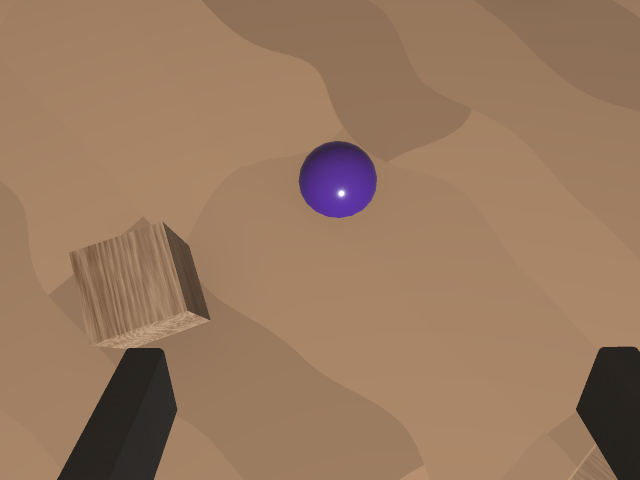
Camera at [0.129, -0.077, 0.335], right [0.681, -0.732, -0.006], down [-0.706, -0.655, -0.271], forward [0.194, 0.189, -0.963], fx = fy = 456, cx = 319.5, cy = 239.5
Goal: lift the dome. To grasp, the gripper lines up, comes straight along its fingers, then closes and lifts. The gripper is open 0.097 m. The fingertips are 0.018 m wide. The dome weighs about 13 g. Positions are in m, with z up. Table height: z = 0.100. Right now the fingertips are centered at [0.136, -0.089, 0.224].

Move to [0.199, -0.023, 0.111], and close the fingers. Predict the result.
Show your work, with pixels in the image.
Open fingertips: [245, 195] and [429, 194]
Their height above the table: 0.011 m
Way in: clear.
The fingers overlap it by 0.005 m from their tips.
They meet a corner or a slope.
That's too steep for friction to hold.
Answer: It slips out of the fingers as they lift.

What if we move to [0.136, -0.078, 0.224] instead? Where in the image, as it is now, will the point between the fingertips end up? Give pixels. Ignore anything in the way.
[344, 347]

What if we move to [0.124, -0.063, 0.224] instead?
[264, 339]

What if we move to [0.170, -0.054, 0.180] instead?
[352, 235]

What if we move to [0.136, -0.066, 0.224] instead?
[309, 314]

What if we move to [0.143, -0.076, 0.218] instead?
[354, 322]

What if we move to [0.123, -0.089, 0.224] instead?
[340, 424]

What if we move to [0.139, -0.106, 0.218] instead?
[436, 419]
